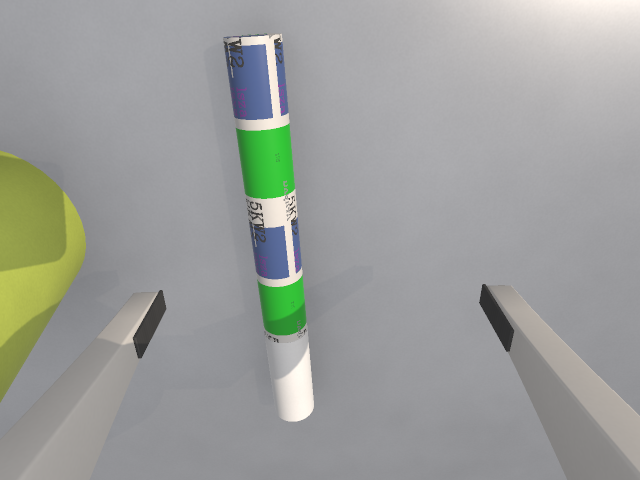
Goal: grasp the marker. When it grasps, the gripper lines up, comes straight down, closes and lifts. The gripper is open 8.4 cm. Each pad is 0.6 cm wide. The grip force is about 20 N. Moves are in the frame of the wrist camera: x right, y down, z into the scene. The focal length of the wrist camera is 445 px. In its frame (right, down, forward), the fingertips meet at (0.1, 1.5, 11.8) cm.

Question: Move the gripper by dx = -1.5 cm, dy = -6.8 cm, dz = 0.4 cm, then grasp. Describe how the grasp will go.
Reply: It's held firmly, and lifts cleanly.

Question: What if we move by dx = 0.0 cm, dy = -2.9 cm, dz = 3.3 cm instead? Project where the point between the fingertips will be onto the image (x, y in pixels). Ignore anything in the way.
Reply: (321, 199)

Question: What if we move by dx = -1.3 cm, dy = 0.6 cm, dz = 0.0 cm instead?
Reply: (274, 320)

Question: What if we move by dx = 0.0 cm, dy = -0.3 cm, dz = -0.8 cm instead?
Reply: (322, 289)

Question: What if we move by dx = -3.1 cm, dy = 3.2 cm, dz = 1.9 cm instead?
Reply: (221, 392)
